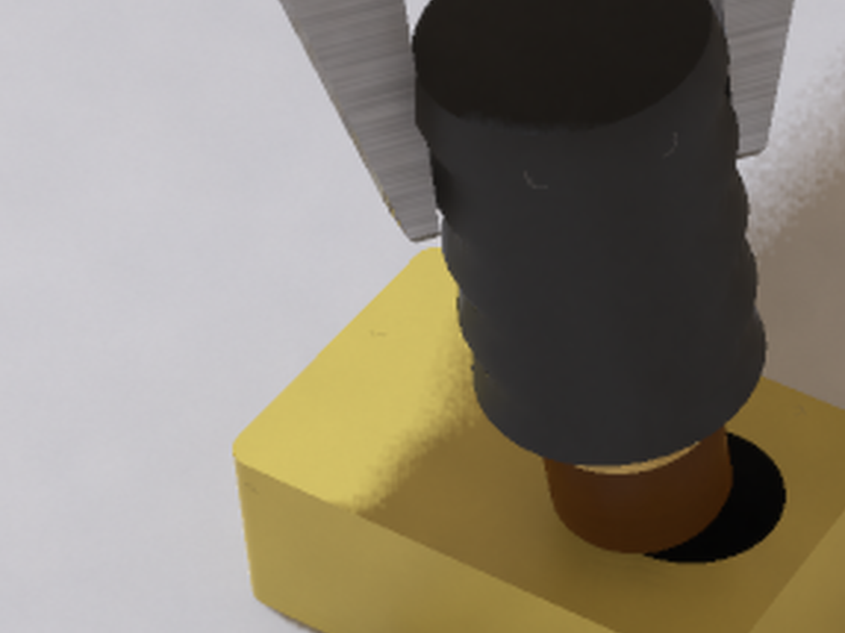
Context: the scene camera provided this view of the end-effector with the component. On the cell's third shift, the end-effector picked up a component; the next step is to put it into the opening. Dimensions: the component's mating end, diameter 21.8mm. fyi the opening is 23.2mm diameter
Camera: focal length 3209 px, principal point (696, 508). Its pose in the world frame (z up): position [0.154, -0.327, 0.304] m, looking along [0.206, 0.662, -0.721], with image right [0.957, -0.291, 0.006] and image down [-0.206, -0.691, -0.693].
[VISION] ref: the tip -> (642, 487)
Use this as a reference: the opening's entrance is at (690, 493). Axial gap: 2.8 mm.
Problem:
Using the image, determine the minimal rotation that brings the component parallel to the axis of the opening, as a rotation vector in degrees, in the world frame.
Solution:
[-1, 7, 0]

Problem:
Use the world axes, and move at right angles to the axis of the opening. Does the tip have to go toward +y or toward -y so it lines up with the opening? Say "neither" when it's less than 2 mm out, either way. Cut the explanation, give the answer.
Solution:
neither

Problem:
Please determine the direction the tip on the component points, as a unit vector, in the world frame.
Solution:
[0.12, 0.01, -0.99]

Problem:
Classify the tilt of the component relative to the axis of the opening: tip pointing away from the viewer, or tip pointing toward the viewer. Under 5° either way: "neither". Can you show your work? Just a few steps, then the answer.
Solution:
If it were straight, the component would be seen about 44° from end-on
It's seen about 42° from end-on
Its rear end leans 44 - 42 = 2° toward the viewer, so its tip points away from the viewer
Final answer: neither

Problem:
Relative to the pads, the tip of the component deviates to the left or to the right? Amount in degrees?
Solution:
Right, 6°

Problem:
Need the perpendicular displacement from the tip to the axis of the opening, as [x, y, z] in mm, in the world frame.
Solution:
[6.0, 0.0, 0.0]

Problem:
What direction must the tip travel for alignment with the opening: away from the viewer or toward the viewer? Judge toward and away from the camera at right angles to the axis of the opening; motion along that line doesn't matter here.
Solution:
Away

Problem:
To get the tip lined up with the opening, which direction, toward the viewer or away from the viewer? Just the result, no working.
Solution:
Away

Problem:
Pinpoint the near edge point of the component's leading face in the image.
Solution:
(642, 553)

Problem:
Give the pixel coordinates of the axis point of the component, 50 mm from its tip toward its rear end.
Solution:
(587, 182)

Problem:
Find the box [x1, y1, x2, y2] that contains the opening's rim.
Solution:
[594, 426, 785, 563]

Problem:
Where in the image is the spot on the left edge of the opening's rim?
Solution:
(594, 493)

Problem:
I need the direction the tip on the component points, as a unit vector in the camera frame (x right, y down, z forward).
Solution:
[0.11, 0.65, 0.75]

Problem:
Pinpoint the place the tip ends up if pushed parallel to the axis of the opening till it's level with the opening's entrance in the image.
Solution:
(642, 503)

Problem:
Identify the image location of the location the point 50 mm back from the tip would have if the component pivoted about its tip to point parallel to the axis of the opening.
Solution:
(639, 166)
